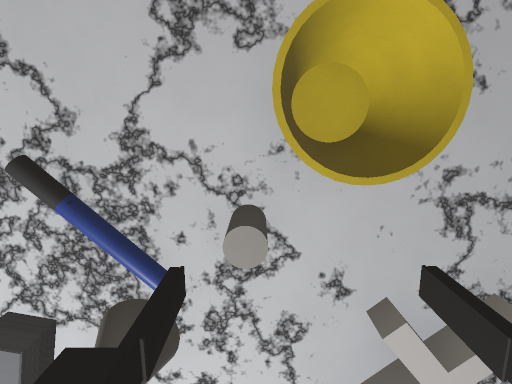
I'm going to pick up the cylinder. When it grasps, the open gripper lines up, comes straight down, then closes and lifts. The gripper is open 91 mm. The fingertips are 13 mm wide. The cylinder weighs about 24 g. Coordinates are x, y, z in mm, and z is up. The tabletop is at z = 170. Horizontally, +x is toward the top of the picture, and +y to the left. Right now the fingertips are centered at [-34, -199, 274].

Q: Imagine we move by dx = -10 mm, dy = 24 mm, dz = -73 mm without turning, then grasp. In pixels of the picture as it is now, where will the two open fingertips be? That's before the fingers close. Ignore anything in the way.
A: [174, 239] and [319, 238]

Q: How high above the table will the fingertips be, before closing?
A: 31 mm

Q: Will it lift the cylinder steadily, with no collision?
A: Yes.

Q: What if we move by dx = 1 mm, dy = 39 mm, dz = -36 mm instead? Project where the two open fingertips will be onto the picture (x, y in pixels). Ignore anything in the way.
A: [124, 245] and [305, 245]

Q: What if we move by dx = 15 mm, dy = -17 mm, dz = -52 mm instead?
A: [237, 210] and [405, 209]
